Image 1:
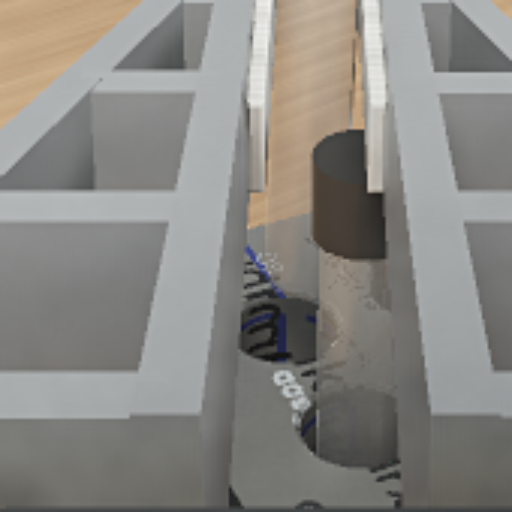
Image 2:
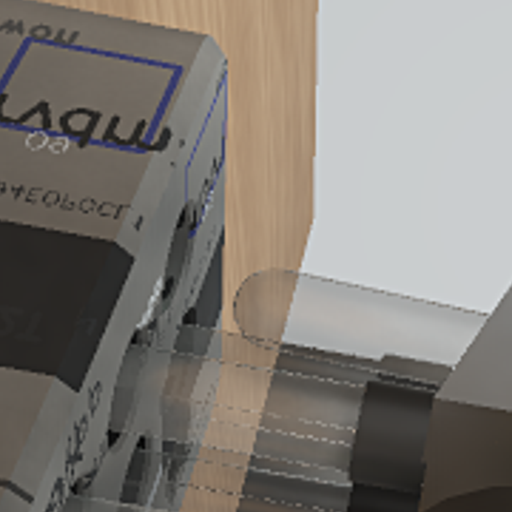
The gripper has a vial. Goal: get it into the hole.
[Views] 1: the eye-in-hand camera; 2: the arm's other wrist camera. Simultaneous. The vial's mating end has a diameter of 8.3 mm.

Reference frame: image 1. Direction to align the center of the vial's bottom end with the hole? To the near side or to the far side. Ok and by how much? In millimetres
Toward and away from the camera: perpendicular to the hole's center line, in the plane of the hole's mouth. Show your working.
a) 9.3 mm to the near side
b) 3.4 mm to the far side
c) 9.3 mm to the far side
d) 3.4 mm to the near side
Image 1: tip at [302, 291], hole at [284, 325]
Image 2: tip at [235, 299], hole at [179, 258]
Let g be the gap along the axis, d the offset away from image 1's camera, and s the offset to the right in image 1
s ≈ 1.9 mm
In image 1 it looks 3.4 mm out along the axis: 0.8 g + 0.59 d = 3.4
In image 2 it looks 6.2 mm out along the axis: 0.98 g + 0.17 d + 0.07 s = 6.2
Solving: g = 6.8 mm, d = -3.4 mm
Final answer: b
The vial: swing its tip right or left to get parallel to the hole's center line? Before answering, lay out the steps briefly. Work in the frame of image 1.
Tip at [302, 291]
30 mm back along its center line: [315, 33]
If it were straight, that would be at [305, 32]
The difference has a component of 9.7 px right
At about 10.09 px/mm, that's 9.7 / 10.09 = 1.0 mm
Its tail end leans asin(1.0 / 30) = 2° that way, so its tip points left
Final answer: right
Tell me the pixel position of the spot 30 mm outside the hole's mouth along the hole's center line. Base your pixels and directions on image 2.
[464, 311]
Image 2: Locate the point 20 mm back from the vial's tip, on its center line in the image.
[427, 341]
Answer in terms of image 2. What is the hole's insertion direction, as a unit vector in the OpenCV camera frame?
[-0.98, -0.19, -0.07]
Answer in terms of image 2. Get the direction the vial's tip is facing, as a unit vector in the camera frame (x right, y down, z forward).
[-0.97, -0.22, -0.08]
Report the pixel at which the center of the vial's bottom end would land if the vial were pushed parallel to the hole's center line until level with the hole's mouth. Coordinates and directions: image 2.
[169, 287]
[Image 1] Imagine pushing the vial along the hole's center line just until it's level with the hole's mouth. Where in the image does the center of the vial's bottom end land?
[302, 345]
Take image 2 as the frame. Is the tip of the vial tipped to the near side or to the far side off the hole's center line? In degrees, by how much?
near side, 1°
